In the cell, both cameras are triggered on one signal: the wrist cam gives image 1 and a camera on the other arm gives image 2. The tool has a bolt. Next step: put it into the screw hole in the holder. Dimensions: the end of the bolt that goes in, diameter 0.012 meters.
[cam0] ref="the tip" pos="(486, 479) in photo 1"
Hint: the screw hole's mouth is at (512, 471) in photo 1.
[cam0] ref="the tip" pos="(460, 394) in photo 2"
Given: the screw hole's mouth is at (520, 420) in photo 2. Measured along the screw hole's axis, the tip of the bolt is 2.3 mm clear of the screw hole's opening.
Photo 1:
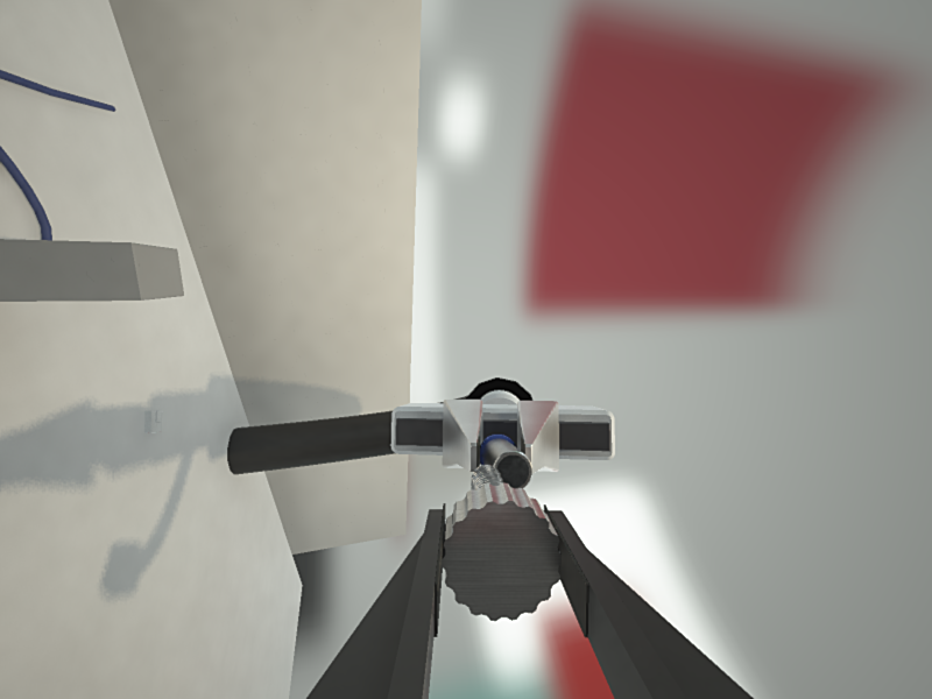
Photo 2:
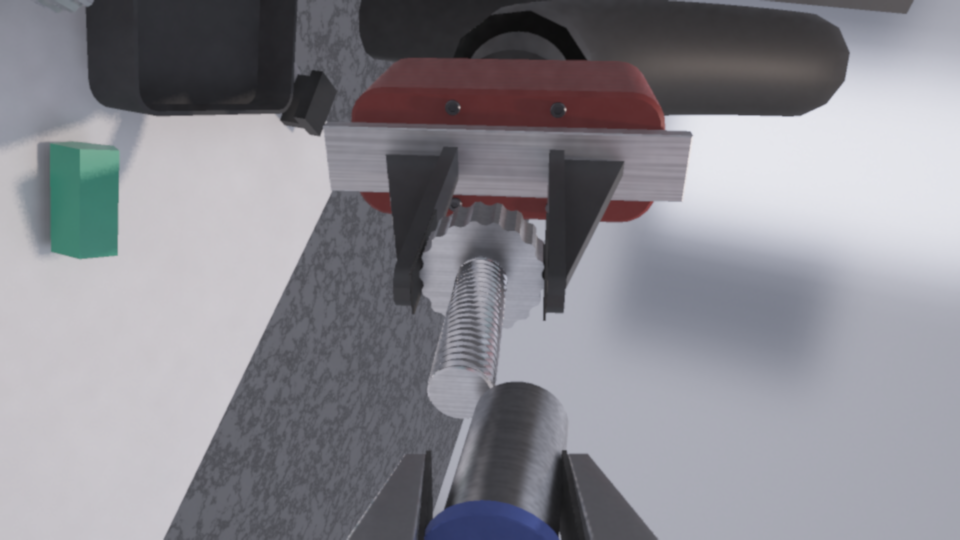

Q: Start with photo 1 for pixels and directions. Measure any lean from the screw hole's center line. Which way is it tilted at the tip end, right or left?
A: right
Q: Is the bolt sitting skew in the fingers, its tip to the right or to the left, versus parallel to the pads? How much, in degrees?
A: 0°
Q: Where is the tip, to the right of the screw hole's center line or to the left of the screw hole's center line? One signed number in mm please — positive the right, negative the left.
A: -11
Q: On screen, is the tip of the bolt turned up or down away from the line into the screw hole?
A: up
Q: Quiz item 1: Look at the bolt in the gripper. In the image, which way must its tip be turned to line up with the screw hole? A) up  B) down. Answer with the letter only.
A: B
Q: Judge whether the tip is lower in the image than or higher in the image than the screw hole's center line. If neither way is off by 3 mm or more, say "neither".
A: neither
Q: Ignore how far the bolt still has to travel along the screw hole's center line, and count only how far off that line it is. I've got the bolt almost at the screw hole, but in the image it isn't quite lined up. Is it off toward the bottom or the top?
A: bottom
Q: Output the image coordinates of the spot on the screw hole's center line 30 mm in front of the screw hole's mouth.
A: (535, 497)
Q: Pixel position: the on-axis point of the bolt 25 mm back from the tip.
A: (492, 510)
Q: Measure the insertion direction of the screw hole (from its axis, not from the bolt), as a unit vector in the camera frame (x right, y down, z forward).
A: [-0.10, 0.08, 0.99]
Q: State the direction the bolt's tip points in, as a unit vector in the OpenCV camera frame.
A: [-0.02, -0.01, 1.00]
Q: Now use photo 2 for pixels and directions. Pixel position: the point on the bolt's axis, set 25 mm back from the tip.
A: (474, 315)
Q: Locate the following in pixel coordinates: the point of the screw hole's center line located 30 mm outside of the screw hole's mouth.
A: (538, 334)
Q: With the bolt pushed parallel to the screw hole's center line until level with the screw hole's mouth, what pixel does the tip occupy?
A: (457, 402)
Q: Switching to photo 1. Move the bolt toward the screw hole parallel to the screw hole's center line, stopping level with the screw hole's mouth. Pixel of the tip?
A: (485, 478)
